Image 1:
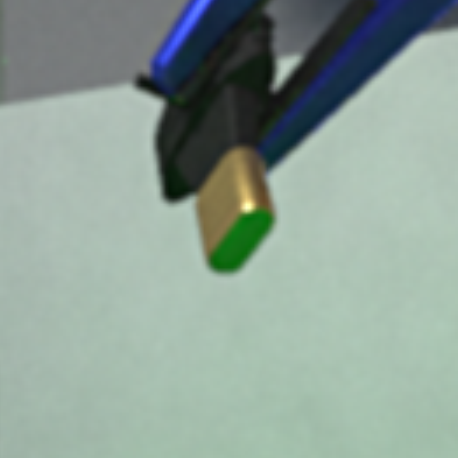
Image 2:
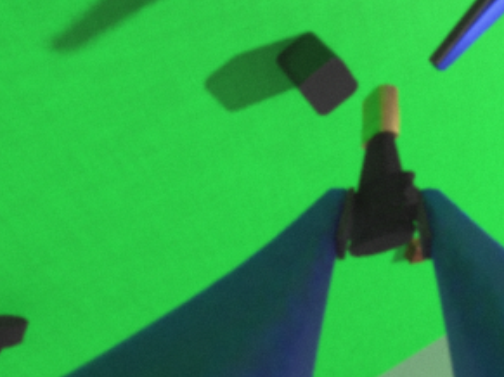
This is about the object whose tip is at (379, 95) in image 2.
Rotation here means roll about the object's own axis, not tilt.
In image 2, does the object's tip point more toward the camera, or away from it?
Away

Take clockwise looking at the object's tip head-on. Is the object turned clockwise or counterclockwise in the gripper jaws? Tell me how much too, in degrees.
25.7° counterclockwise

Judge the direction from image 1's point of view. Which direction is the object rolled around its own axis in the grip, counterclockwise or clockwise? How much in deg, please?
25.7° counterclockwise
